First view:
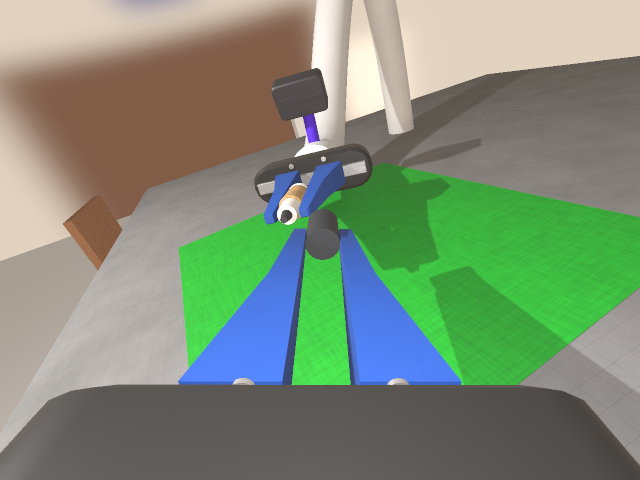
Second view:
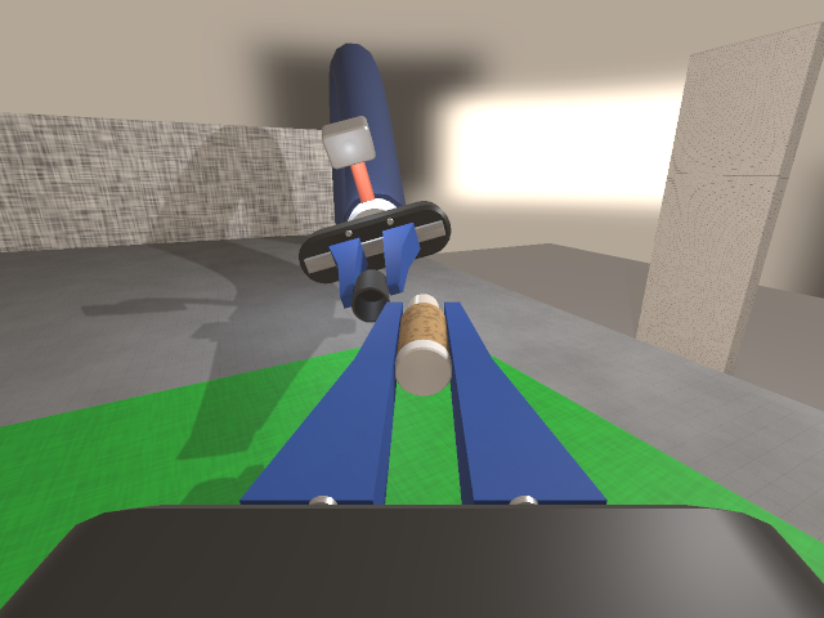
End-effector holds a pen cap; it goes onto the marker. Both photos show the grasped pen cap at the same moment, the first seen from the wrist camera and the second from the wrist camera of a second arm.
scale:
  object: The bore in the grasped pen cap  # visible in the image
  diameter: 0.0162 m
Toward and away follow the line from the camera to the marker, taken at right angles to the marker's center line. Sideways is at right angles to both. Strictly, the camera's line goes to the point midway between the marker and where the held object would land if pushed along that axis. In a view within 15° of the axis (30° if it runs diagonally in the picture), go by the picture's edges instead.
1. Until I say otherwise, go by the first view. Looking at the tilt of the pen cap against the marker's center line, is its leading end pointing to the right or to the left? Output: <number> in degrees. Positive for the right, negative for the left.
-6

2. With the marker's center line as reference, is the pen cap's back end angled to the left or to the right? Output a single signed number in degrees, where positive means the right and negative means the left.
6

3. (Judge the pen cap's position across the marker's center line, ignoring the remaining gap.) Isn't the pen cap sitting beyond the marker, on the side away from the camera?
No

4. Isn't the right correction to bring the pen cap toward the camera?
No
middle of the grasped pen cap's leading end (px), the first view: (322, 222)
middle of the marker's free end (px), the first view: (283, 220)
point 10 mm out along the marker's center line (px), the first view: (280, 225)
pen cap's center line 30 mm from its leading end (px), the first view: (322, 243)
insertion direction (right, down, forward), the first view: [0.09, -0.41, 0.91]
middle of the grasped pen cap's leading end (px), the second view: (370, 305)
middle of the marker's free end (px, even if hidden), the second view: (423, 299)
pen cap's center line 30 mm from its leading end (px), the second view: (372, 286)
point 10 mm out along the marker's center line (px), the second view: (423, 291)
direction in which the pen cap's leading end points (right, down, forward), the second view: [0.10, 0.37, -0.92]
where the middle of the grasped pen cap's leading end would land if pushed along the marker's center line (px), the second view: (369, 309)
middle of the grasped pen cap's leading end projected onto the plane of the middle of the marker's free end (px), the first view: (323, 220)
